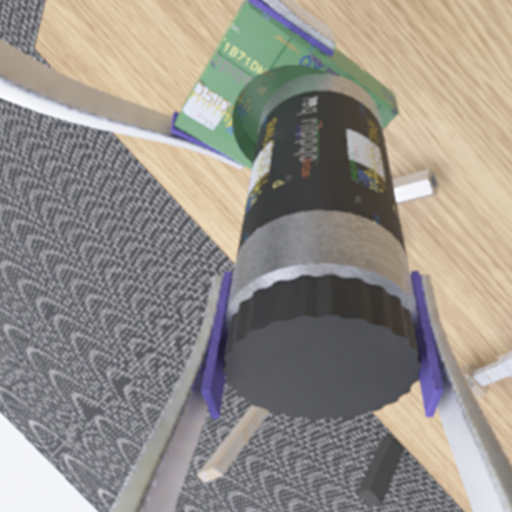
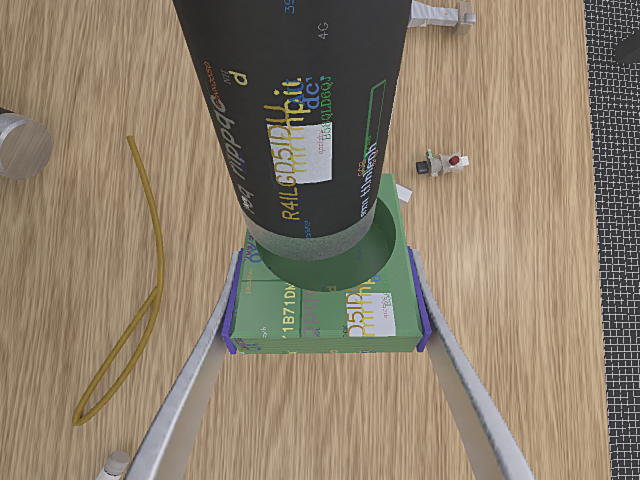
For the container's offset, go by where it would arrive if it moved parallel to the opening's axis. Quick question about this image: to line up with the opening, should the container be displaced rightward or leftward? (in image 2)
It should be displaced rightward.
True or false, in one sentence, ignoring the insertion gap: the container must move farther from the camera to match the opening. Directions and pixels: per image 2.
False, it must not move farther from the camera.
